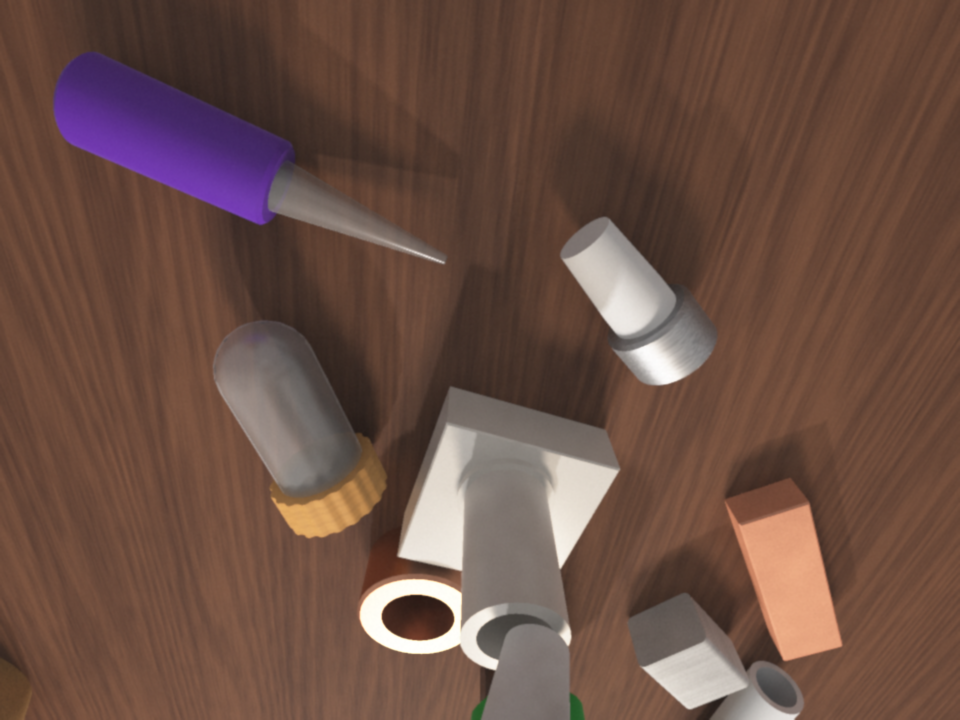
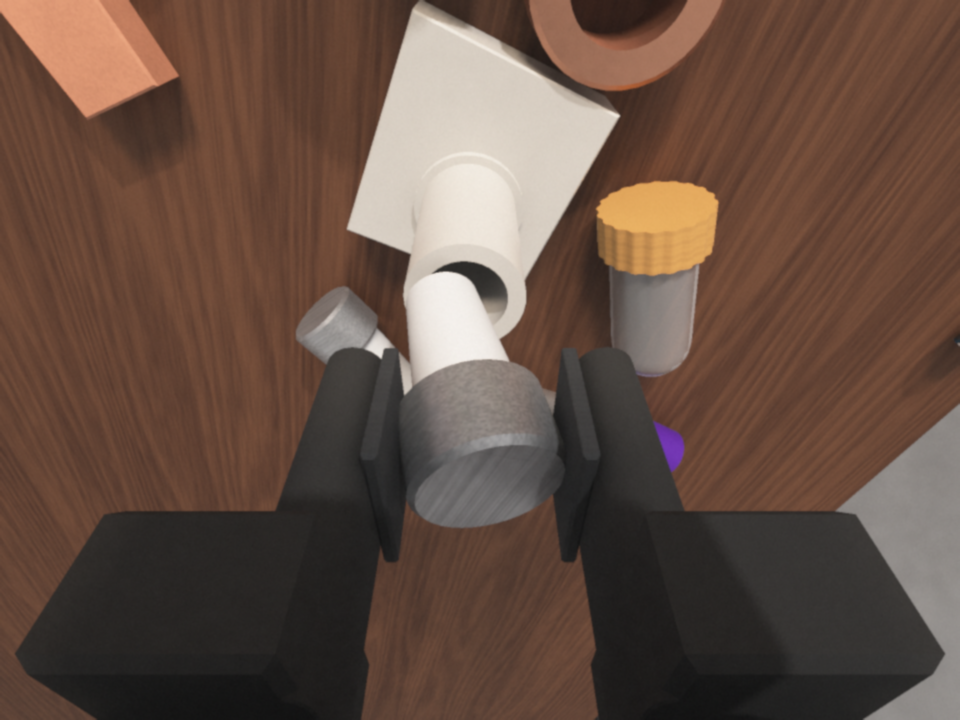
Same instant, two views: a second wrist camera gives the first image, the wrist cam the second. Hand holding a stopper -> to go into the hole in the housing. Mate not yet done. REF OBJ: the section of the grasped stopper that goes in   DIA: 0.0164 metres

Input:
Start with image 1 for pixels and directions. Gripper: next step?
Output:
Tilt the stopper's tail end 13° right and 7° to the far side, pivoting on its leading end. Move the stopper 4.3 mm left and 0.7 mm to the near side. Then slide it straight in.
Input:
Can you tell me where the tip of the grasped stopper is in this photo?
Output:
(536, 648)
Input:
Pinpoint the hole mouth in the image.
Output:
(515, 638)
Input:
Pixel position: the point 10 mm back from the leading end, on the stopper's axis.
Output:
(530, 694)
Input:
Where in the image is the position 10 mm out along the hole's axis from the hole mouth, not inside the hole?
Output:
(518, 688)
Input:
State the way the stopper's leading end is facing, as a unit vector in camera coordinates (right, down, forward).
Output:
[0.22, -0.38, 0.90]
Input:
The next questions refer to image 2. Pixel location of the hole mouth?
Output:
(465, 299)
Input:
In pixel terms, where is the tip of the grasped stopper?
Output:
(441, 301)
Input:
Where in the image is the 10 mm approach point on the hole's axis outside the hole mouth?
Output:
(463, 330)
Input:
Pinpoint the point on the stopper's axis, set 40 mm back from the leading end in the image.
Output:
(490, 487)
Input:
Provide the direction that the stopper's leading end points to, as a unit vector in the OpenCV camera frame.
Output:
[-0.22, -0.71, 0.67]
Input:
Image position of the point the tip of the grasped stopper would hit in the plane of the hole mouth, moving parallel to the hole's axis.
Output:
(442, 296)
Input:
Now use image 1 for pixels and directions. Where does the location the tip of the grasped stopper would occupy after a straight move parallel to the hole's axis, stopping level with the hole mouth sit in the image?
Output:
(535, 639)
